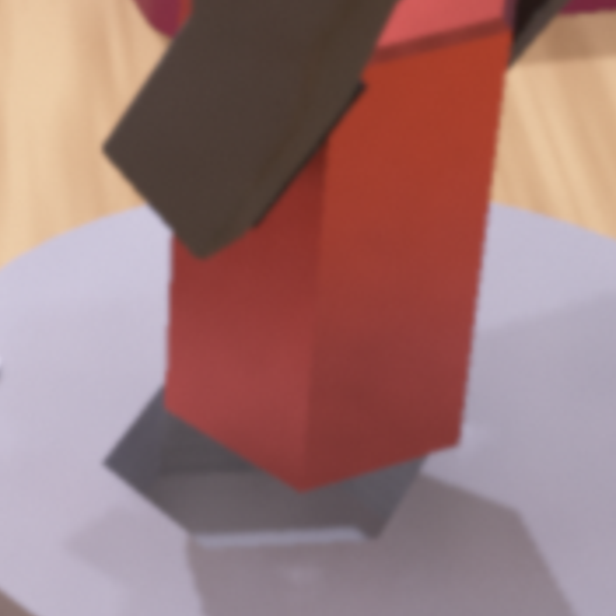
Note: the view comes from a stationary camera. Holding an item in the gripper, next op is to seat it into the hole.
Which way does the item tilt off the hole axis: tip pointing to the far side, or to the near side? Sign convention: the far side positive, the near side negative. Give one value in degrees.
+15
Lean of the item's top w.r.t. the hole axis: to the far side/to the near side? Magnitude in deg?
Near side, 15°
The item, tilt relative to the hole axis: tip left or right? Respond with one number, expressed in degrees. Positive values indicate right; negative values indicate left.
0
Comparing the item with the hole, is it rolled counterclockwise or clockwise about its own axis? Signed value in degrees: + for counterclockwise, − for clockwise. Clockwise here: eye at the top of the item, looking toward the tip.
+14
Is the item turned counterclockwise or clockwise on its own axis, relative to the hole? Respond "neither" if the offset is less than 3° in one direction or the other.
Counterclockwise
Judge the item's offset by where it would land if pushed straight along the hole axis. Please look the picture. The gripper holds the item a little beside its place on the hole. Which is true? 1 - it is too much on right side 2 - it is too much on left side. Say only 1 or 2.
1
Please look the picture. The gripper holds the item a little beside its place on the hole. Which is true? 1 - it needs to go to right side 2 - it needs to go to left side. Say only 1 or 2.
2
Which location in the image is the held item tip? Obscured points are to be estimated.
x=322, y=369
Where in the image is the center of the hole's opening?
x=268, y=456
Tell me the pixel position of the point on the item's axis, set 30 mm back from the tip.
x=337, y=184
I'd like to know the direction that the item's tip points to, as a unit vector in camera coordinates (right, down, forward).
[-0.08, 0.76, 0.64]
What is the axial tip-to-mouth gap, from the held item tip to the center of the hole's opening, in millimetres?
12.6 mm
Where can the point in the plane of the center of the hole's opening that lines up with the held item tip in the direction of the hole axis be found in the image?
x=313, y=461
